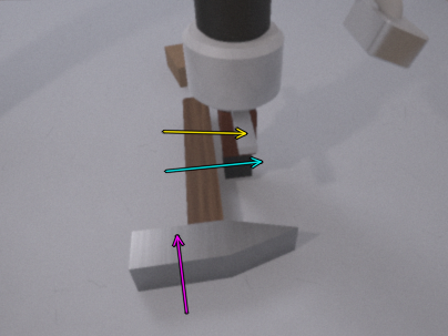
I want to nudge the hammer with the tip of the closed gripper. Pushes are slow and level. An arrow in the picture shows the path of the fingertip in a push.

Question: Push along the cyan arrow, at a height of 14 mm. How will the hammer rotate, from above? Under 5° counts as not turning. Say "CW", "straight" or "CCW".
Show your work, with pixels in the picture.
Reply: The push goes from [165, 171] to [260, 161].
In the picture, it goes mostly right.
The center of mass is at [202, 241].
The push's line passes above the center of mass.
Pushing right, above the center of mass, turns it clockwise.
Answer: CW
